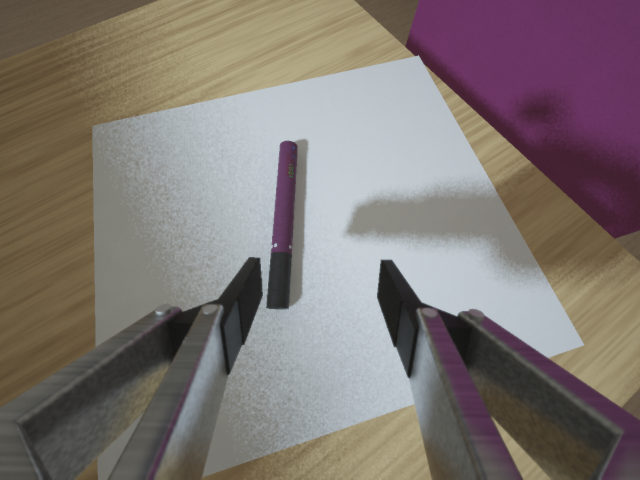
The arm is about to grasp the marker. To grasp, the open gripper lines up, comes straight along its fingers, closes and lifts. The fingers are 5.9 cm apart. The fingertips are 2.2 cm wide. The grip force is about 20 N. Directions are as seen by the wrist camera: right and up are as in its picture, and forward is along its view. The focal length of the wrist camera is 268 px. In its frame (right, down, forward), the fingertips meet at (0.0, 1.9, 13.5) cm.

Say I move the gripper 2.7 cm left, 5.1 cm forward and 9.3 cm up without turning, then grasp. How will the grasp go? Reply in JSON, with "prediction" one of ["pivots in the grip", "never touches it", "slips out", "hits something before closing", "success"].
{"prediction": "never touches it"}

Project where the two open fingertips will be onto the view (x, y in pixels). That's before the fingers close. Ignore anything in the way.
(238, 132) and (323, 133)
